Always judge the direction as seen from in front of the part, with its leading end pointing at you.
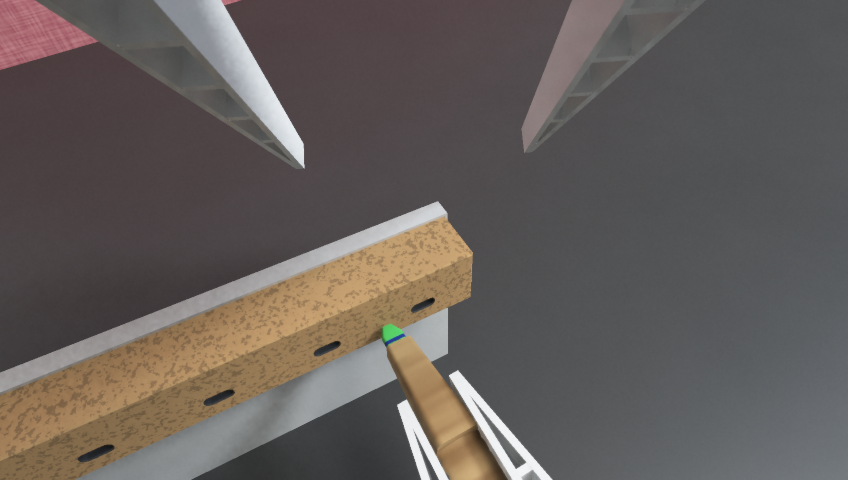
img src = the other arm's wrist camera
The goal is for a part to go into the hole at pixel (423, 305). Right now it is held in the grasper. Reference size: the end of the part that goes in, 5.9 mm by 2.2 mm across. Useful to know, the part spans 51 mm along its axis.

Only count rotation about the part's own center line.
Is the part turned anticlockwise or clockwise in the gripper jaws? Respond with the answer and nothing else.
Anticlockwise
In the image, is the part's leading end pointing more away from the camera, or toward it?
Away
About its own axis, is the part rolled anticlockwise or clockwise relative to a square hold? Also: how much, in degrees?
10.2 degrees anticlockwise
